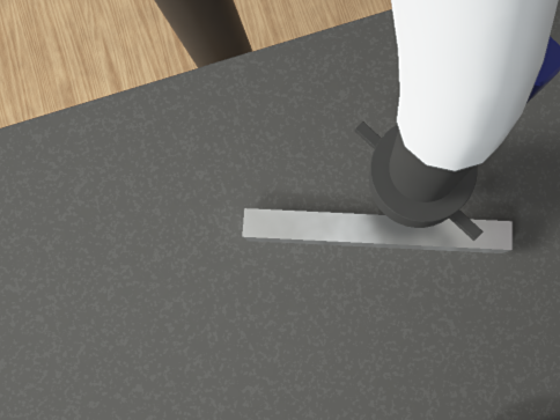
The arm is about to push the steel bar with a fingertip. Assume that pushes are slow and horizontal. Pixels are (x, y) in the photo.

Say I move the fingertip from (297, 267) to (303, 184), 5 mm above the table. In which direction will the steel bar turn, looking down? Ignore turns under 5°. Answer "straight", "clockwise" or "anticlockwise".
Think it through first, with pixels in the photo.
In the photo, it goes mostly up.
The center of mass is at (376, 231).
The push's line passes left of the center of mass.
Pushing up, left of the center of mass, turns it clockwise.
Answer: clockwise
